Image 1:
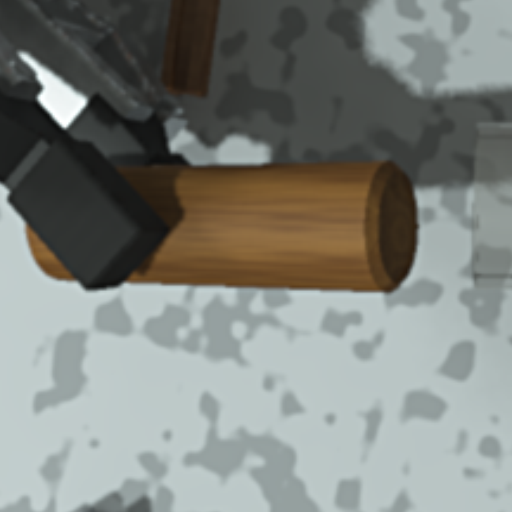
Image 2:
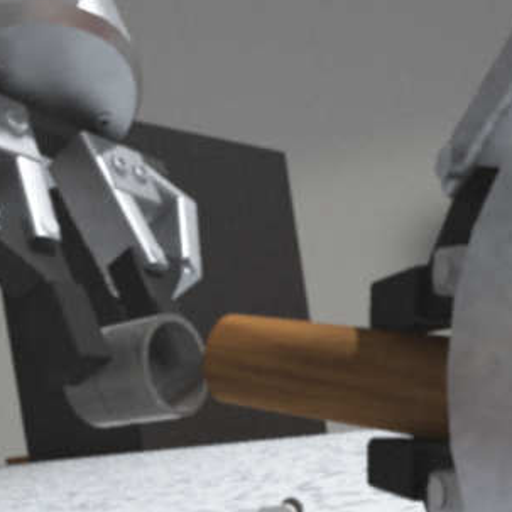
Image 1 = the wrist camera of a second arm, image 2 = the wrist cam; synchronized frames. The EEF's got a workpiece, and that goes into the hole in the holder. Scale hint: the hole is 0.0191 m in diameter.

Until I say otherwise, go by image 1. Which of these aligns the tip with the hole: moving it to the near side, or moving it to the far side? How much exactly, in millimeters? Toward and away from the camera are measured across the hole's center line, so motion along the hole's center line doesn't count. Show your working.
Image 1: tip at (399, 227), hole at (476, 206)
Image 2: tip at (224, 357), hole at (177, 365)
Let g be the gap along the axis, d the offset away from image 1's camera, and s the offset downward in image 1
s ≈ 2.9 mm
In image 1 it looks 10.3 mm out along the axis: 1.0 g - 0.03 d = 10.3
In image 2 it looks 0.2 mm across the axis (down is positive): 0.99 d + 0.14 s = 0.2
Solving: g = 10.3 mm, d = -0.2 mm
Final answer: far side, 0.2 mm
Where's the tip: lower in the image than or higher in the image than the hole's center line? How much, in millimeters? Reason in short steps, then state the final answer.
Tip at (399, 227), hole at (476, 206)
Gap along the axis ≈ 10.3 mm
Pushed straight in, it lands at (475, 228)
Its miss has a component of 21.8 px toward the bottom of the picture
Scale that way ≈ 7.39 px/mm
Offset = 21.8 / 7.39 = 2.9 mm
Final answer: lower, 2.9 mm
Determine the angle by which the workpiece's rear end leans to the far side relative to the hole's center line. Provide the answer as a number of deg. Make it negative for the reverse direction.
15
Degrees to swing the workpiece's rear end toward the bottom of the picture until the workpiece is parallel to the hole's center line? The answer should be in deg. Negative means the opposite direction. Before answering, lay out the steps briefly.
Tip at (399, 227)
30 mm back along its center line: (211, 225)
If it were straight, that would be at (187, 223)
The difference has a component of 2.4 px toward the bottom of the picture
At about 6.87 px/mm, that's 2.4 / 6.87 = 0.3 mm
Its rear end leans asin(0.3 / 30) = 1° that way, so its tip points toward the top of the picture
Final answer: -1
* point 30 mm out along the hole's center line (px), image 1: (259, 203)
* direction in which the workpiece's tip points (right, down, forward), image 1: [0.92, 0.01, -0.40]
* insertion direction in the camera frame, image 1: [0.99, 0.02, -0.15]
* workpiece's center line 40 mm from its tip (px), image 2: (409, 383)
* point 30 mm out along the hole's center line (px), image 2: (300, 343)
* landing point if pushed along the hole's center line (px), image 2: (186, 364)
